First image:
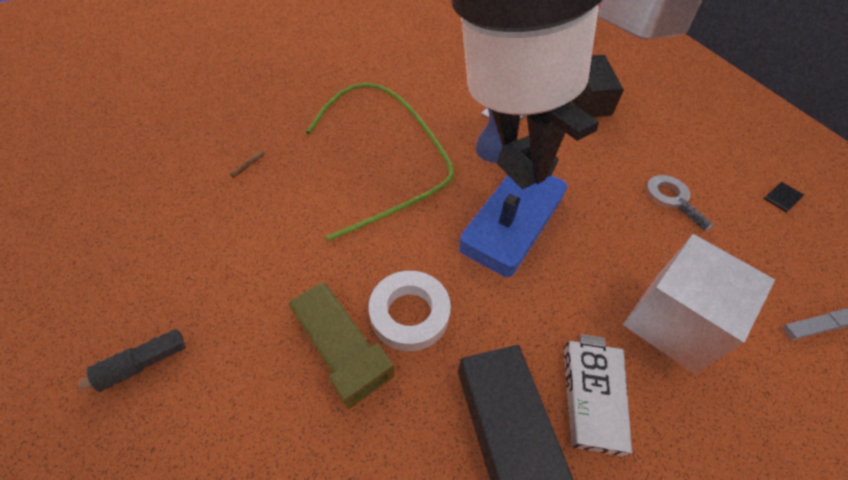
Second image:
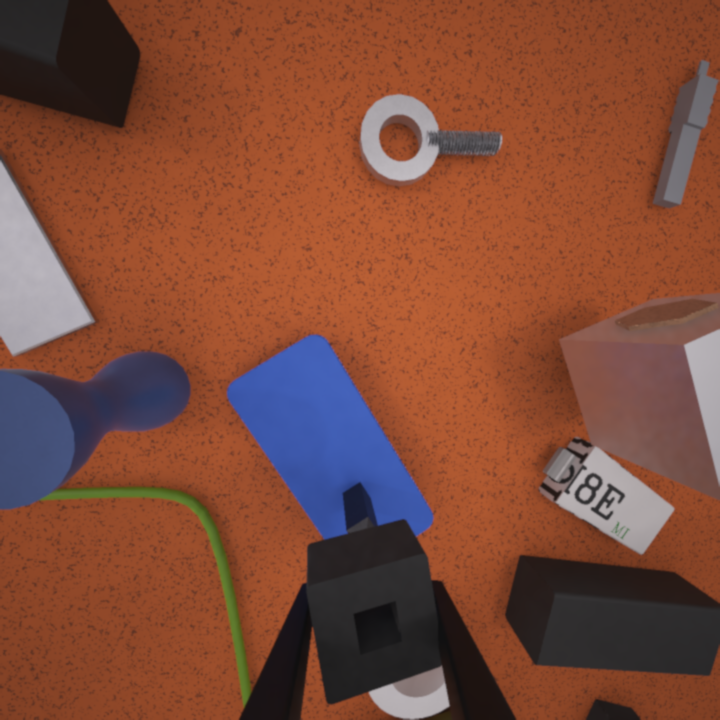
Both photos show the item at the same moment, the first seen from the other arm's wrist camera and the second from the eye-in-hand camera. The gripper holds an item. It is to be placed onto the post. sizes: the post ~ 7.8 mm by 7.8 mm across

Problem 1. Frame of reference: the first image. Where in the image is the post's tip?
(512, 197)
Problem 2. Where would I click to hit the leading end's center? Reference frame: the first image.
(523, 169)
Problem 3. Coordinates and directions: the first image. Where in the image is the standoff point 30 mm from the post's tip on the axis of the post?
(523, 161)
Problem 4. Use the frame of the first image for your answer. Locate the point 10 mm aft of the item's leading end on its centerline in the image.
(529, 157)
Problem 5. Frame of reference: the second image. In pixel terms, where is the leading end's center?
(365, 578)
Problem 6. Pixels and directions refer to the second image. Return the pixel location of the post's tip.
(364, 537)
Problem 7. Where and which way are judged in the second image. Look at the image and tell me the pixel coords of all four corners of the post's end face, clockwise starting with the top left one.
(354, 535), (367, 527), (374, 538), (361, 547)
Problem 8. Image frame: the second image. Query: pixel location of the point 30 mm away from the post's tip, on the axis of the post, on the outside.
(382, 635)
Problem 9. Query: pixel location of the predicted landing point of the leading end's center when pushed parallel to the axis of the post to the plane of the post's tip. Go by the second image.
(357, 524)
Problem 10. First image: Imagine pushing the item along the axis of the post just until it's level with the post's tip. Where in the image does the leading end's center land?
(516, 193)
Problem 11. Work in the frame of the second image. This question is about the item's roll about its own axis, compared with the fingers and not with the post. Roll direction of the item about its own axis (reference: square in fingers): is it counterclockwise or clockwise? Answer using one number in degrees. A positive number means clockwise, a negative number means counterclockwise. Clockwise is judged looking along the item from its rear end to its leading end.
-8
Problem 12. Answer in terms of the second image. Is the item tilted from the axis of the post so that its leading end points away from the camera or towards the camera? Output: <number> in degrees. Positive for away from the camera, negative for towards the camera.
+3
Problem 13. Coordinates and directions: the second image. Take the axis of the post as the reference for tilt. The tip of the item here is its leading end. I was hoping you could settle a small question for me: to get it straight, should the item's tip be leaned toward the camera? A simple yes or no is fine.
Yes
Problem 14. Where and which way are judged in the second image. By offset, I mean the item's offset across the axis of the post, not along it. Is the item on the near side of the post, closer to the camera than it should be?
Yes
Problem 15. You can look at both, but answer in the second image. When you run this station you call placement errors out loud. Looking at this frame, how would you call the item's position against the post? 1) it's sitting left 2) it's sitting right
1
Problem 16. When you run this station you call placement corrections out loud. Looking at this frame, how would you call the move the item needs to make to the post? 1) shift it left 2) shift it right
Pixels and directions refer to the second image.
2
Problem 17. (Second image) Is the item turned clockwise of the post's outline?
Yes.
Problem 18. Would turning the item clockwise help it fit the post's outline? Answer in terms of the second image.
No.
